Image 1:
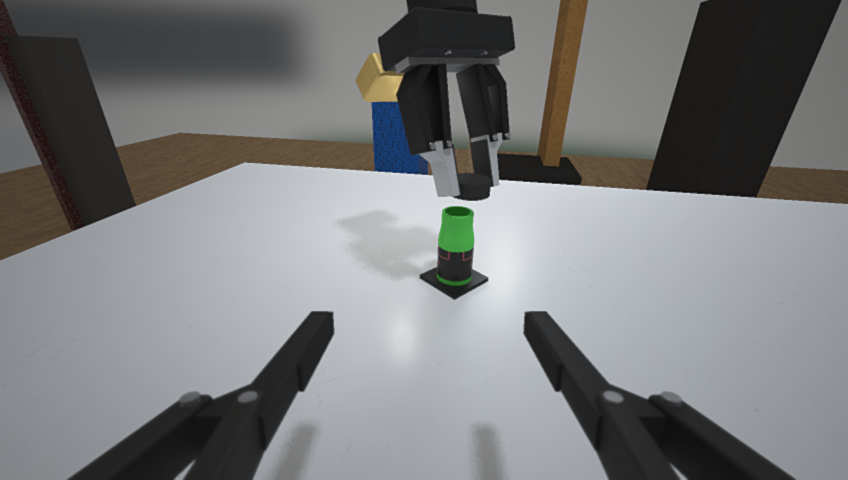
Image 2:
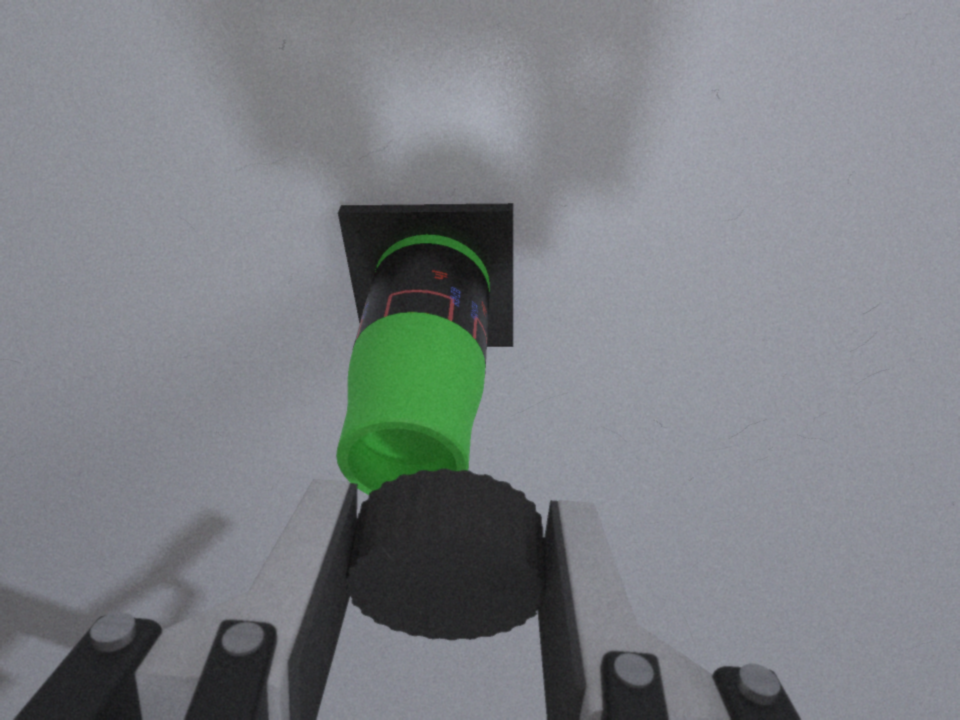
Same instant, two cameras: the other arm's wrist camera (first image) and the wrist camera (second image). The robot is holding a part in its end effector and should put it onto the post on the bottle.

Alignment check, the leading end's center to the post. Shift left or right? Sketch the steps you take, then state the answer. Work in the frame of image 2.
Leading end at (450, 527), post at (402, 465)
Gap along the axis ≈ 13.0 mm
Pushed straight on, it lands at (455, 471)
Its miss has a component of 53.2 px right
Scale that way ≈ 5.14 px/mm
Offset = 53.2 / 5.14 = 10.4 mm
=> Left
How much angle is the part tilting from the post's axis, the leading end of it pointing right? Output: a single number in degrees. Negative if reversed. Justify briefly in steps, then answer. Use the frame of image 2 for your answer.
Leading end at (450, 527)
10 mm back along its center line: (446, 578)
If it were straight, that would be at (446, 577)
The difference has a component of 0.8 px right
At about 5.9 px/mm, that's 0.8 / 5.9 = 0.1 mm
Its tail end leans asin(0.1 / 10) = 1° that way, so its leading end points left
=> -1
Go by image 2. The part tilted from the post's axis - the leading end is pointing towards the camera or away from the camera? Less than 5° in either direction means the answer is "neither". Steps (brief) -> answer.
If it were straight, the part would be seen about 56° from end-on
It's seen about 56° from end-on
Its tail end leans 56 - 56 = 0°
=> neither
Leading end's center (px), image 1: (468, 193)
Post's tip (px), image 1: (457, 211)
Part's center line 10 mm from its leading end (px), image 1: (469, 181)
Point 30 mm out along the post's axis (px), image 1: (460, 175)
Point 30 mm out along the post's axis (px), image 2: (378, 611)
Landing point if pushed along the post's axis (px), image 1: (467, 208)
